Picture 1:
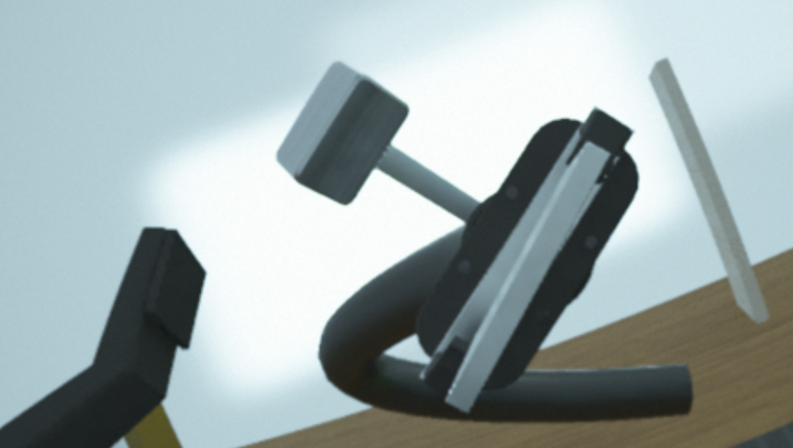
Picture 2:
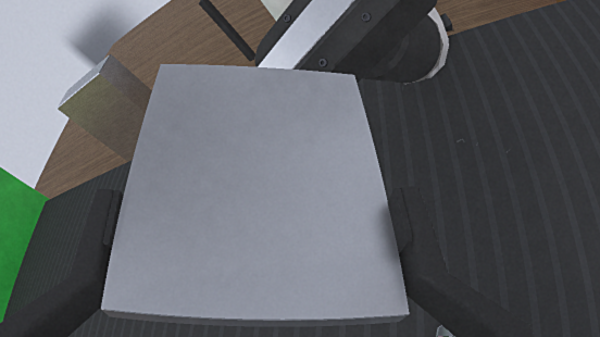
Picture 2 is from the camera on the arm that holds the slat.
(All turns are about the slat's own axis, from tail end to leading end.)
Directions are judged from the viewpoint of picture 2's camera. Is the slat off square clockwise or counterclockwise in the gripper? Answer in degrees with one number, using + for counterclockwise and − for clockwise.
-4
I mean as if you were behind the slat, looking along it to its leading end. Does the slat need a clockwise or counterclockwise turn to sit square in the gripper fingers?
counterclockwise
